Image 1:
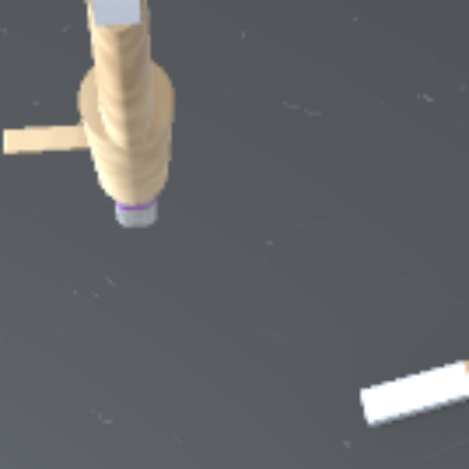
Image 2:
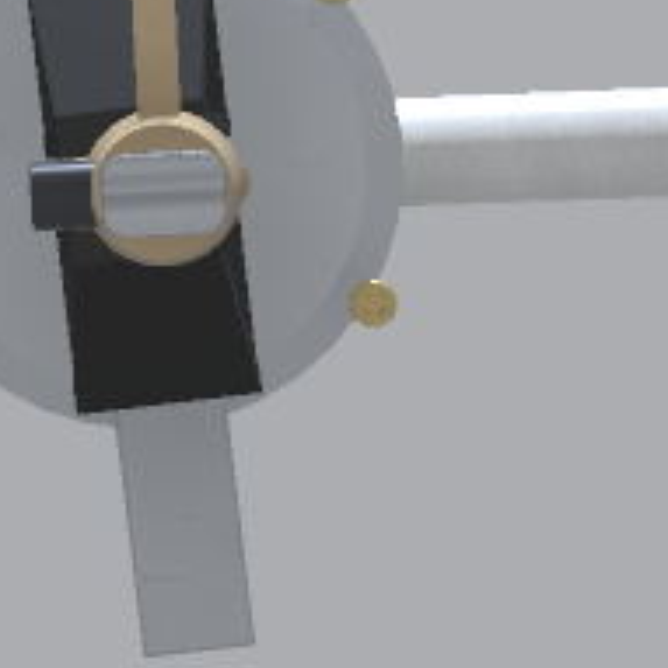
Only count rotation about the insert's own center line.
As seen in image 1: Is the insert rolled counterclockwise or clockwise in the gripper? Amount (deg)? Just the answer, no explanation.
Counterclockwise, 4°

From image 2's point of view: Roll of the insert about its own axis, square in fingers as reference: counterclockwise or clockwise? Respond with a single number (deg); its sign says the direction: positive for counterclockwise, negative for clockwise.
-4

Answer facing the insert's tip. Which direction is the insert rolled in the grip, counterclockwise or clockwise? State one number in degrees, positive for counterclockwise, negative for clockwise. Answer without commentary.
-4
